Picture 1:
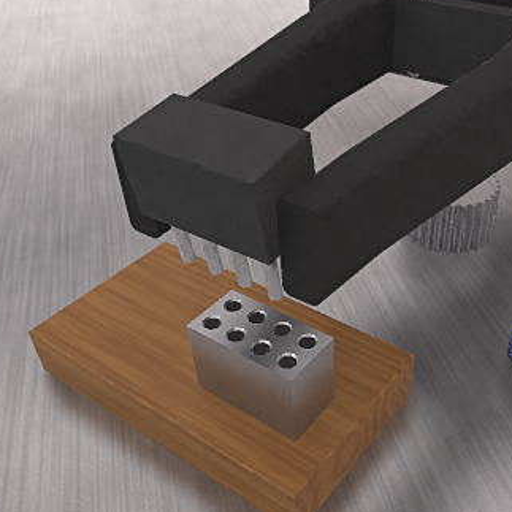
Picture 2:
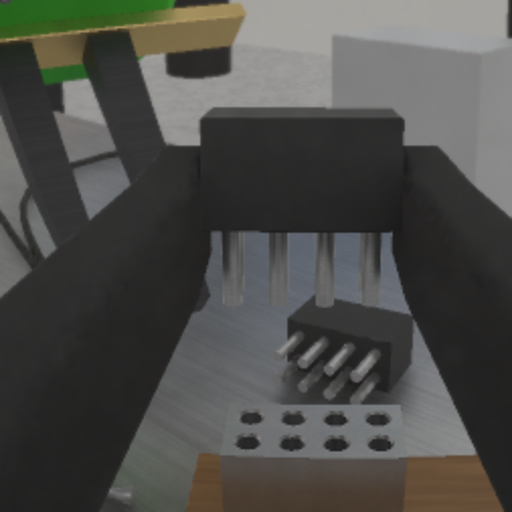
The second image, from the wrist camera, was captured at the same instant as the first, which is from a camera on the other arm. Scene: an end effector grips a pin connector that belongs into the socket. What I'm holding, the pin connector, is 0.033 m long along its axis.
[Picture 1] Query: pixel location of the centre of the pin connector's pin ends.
[242, 264]
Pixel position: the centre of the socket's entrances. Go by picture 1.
[259, 331]
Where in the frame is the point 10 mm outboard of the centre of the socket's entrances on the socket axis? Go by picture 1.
[255, 301]
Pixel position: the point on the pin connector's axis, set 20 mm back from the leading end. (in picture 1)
[223, 190]
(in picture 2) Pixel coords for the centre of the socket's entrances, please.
[314, 430]
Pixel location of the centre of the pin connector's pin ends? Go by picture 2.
[301, 296]
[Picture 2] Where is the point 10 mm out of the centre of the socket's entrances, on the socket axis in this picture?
[314, 385]
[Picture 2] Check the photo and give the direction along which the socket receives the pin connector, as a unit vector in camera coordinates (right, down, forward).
[0.00, 0.97, 0.23]
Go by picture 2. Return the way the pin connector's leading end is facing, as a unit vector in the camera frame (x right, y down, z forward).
[0.00, 1.00, 0.10]
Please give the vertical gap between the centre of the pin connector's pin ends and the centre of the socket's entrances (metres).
0.025
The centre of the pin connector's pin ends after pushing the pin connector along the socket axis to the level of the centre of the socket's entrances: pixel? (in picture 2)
[301, 414]
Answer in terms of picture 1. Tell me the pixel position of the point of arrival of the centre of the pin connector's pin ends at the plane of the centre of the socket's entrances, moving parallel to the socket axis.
[253, 348]
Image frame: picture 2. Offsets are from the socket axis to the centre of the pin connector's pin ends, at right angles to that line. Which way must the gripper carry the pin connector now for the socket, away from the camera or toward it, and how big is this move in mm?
Toward the camera, 5 mm.
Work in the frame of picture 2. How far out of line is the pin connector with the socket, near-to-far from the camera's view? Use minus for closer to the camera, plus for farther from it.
+5 mm
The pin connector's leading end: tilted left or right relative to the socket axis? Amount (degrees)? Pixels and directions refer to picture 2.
0 degrees
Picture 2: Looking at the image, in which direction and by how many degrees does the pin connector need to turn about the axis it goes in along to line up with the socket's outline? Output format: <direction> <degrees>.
clockwise 2
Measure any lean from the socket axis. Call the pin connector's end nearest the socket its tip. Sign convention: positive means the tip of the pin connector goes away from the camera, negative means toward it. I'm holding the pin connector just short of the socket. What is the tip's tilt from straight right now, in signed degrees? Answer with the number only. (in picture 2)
-8
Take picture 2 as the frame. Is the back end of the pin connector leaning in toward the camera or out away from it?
away
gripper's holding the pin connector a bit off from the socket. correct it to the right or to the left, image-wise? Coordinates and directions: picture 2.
to the right
